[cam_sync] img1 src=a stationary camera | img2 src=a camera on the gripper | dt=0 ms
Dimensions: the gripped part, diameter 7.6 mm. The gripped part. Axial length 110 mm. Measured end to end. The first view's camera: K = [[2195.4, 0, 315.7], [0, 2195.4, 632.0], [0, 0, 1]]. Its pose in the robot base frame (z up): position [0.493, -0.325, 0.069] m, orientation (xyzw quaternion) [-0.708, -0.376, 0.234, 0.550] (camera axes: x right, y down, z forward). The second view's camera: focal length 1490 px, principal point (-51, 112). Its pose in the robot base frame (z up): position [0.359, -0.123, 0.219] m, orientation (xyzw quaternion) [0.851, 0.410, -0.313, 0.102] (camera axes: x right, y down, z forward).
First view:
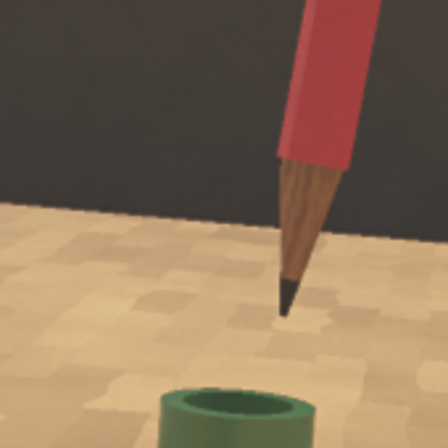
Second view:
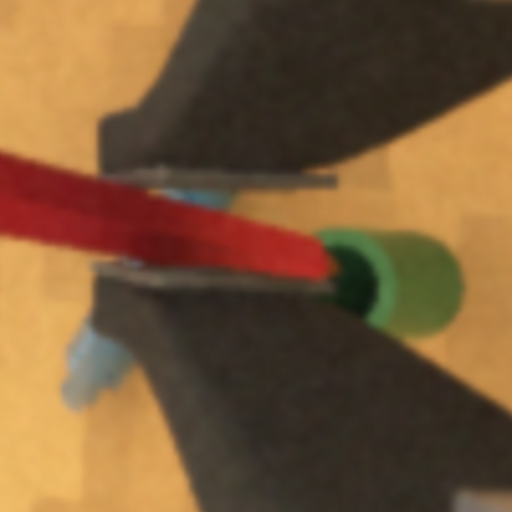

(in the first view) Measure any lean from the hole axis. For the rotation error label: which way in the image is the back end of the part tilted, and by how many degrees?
Right, 6°
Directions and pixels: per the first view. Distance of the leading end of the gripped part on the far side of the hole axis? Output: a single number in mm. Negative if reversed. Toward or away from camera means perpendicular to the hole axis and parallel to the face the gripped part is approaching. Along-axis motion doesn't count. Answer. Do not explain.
2.3
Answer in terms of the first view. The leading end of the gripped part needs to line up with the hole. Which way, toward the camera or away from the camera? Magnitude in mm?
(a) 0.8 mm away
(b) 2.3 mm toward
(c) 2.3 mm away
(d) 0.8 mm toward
b
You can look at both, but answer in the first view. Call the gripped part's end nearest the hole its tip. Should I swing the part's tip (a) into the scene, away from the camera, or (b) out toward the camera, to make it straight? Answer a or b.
a
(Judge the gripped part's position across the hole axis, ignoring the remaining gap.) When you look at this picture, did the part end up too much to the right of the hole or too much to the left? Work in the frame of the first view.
right
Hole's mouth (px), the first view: (238, 403)
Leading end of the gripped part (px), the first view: (283, 317)
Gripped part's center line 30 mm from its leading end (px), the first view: (339, 22)
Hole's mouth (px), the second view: (338, 286)
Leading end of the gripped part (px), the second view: (338, 269)
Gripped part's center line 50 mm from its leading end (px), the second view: (188, 235)
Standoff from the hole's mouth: 9.0 mm
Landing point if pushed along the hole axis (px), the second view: (366, 269)
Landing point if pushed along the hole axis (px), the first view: (276, 402)
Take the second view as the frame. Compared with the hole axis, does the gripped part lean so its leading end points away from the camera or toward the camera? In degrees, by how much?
Away, 6 degrees
